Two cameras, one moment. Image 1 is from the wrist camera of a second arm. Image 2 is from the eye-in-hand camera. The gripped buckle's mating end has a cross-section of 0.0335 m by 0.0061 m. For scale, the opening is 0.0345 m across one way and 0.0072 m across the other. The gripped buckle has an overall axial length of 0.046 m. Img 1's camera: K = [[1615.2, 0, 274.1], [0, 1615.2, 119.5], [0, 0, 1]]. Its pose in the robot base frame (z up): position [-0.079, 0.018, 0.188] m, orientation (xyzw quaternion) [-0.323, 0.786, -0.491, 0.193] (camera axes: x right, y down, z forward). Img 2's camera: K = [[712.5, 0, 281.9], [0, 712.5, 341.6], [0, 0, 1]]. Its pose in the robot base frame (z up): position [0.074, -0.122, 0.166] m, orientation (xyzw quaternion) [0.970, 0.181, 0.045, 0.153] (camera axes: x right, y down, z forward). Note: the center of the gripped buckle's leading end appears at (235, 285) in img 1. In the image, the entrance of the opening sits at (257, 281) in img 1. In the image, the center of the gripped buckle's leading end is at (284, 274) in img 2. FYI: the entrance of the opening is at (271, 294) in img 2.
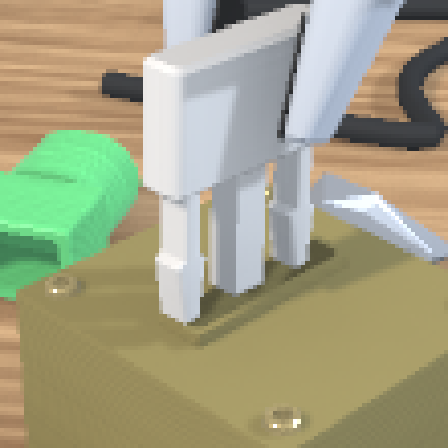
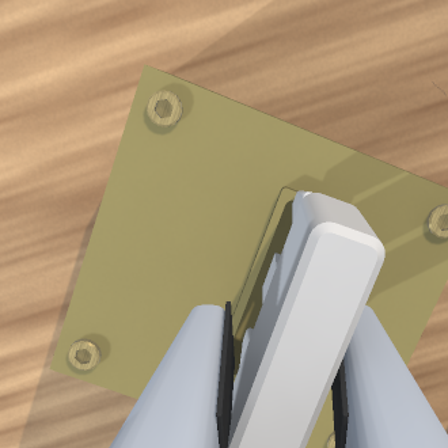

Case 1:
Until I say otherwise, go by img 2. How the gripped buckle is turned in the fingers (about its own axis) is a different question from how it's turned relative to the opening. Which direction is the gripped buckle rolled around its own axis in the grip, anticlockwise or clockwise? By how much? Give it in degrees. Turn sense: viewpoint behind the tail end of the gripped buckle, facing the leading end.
20 degrees clockwise
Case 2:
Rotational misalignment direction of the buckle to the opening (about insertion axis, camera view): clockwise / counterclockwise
counterclockwise
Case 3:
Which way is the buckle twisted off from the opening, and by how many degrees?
Counterclockwise, 2°
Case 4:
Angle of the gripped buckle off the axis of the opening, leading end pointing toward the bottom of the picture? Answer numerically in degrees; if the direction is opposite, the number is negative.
-3
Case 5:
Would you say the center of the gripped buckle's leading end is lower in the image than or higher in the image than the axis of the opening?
Higher
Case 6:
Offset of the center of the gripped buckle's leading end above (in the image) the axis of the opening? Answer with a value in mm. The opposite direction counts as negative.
3.8
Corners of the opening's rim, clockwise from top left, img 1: (169, 311), (310, 237), (340, 252), (198, 329)
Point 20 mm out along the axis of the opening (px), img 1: (258, 179)
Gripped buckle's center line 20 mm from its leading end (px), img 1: (238, 179)
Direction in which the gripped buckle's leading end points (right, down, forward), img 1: [-0.03, 0.91, 0.41]
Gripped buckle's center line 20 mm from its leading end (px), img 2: (289, 309)
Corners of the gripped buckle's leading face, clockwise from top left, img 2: (297, 189), (330, 201), (272, 353), (241, 343)
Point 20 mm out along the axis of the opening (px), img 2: (273, 325)
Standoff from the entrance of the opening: 0.8 mm
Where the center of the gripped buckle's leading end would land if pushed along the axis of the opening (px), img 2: (284, 273)
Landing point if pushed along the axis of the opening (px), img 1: (235, 289)
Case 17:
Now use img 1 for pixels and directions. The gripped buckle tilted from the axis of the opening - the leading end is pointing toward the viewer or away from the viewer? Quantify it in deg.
2 degrees toward
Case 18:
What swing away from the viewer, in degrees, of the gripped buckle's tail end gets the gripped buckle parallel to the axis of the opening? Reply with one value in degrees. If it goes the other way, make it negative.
-2
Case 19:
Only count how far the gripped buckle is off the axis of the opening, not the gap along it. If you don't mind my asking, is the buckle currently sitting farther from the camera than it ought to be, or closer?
closer
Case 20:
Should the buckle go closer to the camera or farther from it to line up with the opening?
Farther
